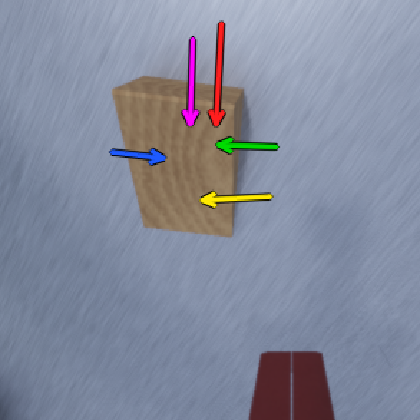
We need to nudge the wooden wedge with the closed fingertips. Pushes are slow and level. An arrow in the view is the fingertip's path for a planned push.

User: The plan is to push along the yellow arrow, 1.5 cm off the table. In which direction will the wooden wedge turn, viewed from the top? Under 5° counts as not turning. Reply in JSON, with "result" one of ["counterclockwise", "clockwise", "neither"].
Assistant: {"result": "clockwise"}
